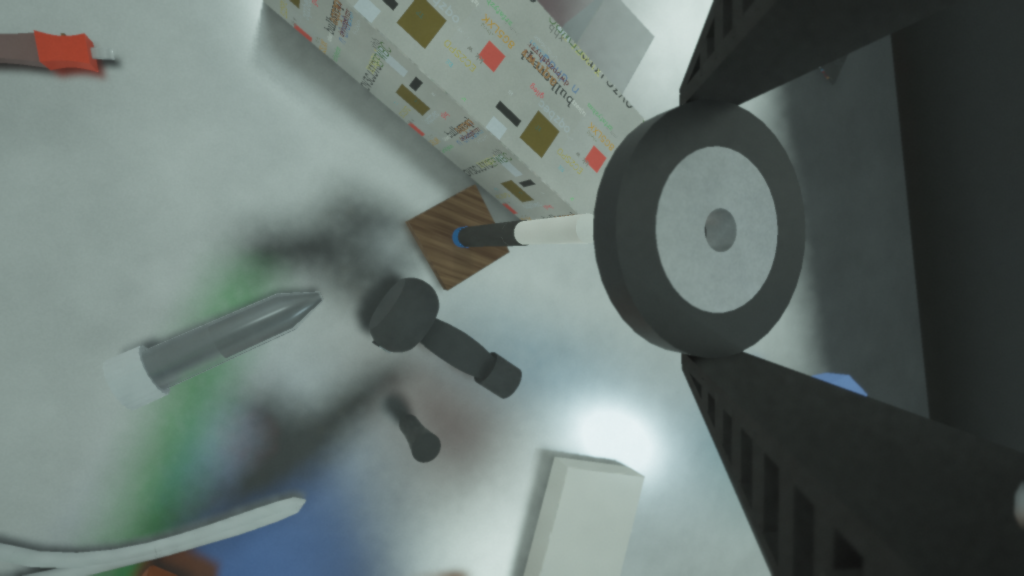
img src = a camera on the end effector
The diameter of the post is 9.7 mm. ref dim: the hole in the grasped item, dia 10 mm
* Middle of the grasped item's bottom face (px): (691, 233)
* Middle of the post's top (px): (588, 228)
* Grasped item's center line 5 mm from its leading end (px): (707, 231)
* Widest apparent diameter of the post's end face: 30 px
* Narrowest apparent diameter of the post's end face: 25 px
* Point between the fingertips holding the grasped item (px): (707, 231)
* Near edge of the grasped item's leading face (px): (591, 239)
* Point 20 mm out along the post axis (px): (626, 225)
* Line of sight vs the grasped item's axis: 45 degrees
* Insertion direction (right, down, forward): [-0.42, -0.07, 0.90]
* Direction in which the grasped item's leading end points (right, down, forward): [-0.42, -0.03, 0.91]
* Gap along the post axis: 45.7 mm
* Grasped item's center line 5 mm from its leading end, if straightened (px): (707, 232)
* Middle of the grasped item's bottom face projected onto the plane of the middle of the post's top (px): (587, 237)
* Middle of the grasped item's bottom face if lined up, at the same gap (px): (693, 221)
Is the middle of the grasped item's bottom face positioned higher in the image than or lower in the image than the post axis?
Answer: Lower
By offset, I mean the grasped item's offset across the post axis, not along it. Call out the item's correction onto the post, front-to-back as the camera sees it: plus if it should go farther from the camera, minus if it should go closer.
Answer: +0.7 mm
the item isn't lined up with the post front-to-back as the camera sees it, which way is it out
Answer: forward, toward the camera
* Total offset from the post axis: 3.0 mm
